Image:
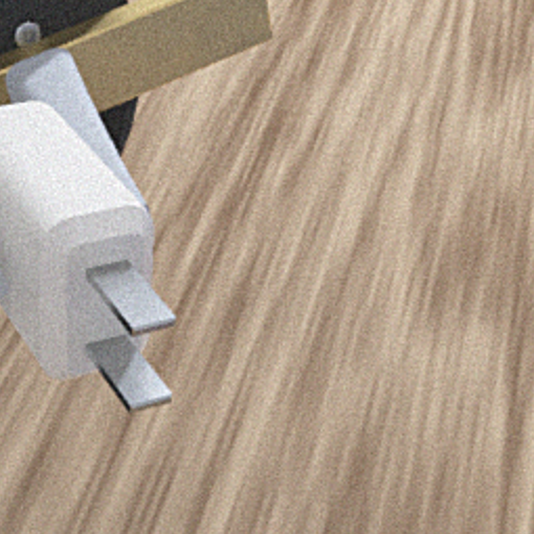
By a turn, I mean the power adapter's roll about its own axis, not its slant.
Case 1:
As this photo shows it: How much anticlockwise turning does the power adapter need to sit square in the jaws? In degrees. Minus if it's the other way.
+14
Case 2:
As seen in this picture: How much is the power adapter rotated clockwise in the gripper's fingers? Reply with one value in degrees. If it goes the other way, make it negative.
+14
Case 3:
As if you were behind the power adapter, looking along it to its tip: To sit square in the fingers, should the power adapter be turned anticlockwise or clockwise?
clockwise
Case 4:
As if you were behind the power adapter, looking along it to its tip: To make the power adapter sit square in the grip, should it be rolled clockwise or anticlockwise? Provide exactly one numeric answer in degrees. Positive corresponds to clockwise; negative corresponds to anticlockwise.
+14
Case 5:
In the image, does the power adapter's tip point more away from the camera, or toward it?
toward
